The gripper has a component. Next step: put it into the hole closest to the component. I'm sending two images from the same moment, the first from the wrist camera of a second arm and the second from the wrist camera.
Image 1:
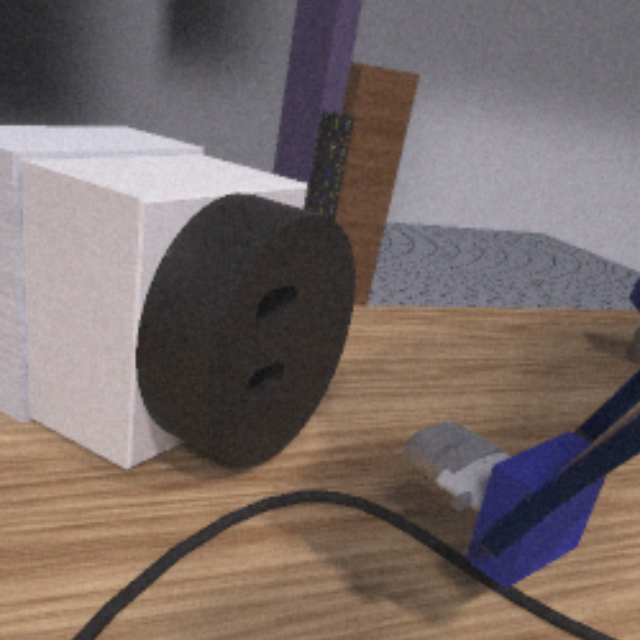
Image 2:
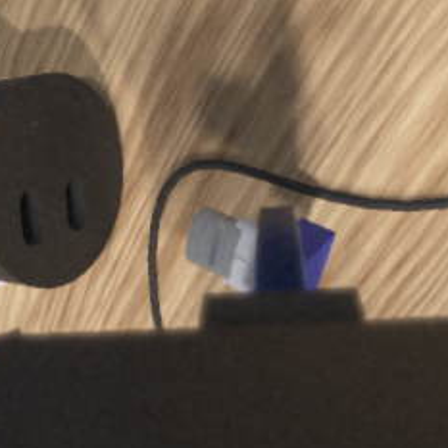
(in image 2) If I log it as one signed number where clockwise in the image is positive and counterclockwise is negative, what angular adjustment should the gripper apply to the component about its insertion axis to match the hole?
6°
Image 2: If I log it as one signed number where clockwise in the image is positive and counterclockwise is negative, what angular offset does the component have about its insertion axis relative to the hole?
-6°
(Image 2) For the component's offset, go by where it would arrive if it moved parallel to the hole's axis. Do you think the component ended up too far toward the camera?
Yes
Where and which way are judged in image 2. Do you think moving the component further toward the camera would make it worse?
Yes
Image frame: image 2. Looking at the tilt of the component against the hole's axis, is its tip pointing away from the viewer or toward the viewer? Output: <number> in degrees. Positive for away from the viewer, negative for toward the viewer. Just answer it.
-4
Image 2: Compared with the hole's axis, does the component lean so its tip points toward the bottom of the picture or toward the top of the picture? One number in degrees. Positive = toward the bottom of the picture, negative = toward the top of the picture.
-18
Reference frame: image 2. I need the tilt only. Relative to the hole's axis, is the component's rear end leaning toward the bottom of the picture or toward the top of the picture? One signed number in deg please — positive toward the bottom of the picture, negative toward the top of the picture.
18
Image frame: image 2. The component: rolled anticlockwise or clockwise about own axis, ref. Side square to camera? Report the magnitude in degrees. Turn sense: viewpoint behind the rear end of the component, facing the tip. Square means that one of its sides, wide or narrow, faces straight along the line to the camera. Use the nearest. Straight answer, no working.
Anticlockwise, 31°
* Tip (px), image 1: [428, 442]
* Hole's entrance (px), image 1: [264, 382]
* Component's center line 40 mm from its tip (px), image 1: [550, 516]
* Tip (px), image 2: [196, 233]
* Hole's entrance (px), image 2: [76, 204]
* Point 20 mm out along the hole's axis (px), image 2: [114, 206]
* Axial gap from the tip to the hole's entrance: 59 mm
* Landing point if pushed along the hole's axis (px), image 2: [67, 221]
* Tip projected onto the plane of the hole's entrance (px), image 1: [257, 370]
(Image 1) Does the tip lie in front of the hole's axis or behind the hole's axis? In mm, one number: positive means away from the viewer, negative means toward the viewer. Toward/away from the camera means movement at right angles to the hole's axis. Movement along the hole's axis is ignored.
-8
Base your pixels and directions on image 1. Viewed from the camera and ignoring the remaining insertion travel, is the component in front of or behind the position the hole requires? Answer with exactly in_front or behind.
in_front
